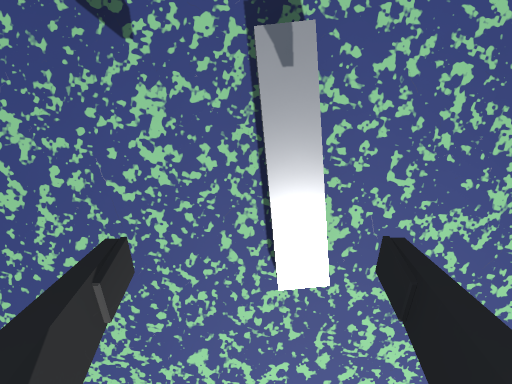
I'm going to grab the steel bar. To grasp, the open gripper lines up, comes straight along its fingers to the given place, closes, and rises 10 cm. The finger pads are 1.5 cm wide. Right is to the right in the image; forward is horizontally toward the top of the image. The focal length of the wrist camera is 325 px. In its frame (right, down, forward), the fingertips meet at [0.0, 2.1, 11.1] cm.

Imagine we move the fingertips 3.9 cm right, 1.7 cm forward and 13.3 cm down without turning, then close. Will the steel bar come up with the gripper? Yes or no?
Yes

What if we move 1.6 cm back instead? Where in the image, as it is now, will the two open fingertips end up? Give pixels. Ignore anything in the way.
[135, 296] and [374, 295]

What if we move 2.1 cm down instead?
[151, 232] and [358, 231]

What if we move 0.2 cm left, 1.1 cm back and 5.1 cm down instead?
[168, 233] and [335, 232]

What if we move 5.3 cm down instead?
[170, 210] and [339, 210]
